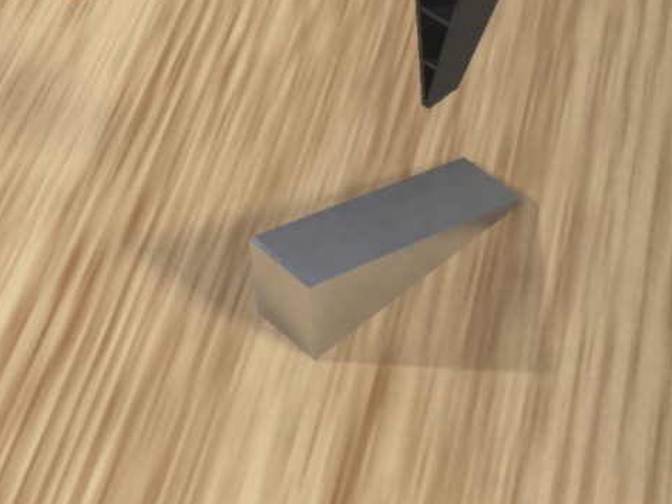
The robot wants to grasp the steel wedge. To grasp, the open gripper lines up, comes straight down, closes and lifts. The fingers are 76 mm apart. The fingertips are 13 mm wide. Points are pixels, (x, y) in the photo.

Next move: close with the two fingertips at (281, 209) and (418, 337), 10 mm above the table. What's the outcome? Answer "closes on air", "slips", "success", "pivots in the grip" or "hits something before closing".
success
